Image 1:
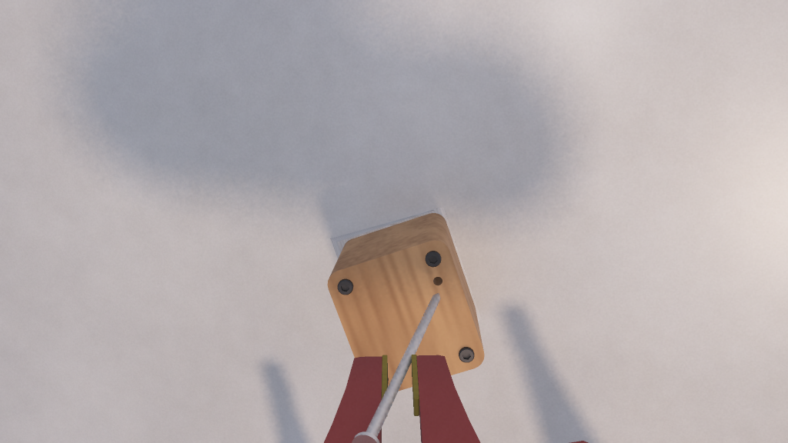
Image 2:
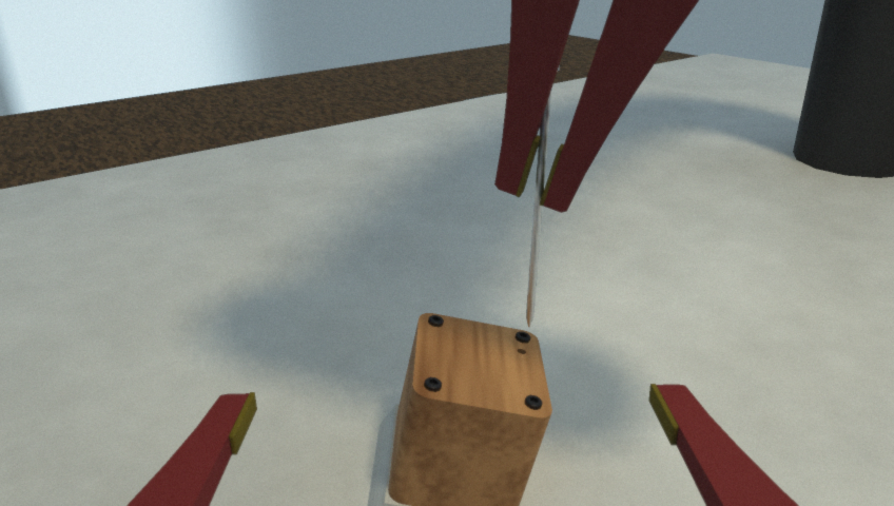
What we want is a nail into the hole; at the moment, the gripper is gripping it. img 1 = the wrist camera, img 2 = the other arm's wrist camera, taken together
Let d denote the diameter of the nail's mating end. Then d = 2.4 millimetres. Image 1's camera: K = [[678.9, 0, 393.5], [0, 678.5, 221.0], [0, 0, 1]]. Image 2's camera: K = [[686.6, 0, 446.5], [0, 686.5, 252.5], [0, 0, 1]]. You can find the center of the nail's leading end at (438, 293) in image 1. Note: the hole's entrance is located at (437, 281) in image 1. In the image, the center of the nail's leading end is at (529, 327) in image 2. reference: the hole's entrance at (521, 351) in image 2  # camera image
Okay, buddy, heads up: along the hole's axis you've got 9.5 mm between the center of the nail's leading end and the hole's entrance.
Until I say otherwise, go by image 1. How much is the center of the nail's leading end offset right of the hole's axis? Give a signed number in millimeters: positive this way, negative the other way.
0
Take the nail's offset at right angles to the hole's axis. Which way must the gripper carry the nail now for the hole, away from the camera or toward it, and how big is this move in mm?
Toward the camera, 1 mm.
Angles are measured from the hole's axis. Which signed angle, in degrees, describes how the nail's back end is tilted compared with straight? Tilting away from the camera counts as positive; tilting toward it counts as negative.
+2.4°
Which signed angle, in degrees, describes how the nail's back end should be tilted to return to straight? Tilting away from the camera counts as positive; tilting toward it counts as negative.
-2.4°
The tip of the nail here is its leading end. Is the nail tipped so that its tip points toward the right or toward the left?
Its tip points toward the right.
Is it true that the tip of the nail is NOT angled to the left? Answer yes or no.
yes
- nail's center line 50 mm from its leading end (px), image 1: (399, 374)
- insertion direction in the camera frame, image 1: [0.05, -0.22, 0.97]
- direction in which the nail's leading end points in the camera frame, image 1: [0.24, -0.27, 0.93]
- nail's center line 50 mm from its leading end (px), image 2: (540, 171)
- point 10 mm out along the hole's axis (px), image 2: (529, 324)
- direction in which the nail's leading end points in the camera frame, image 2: [-0.01, 0.90, 0.43]
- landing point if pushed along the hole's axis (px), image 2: (521, 352)
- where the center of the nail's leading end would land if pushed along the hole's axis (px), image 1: (438, 283)
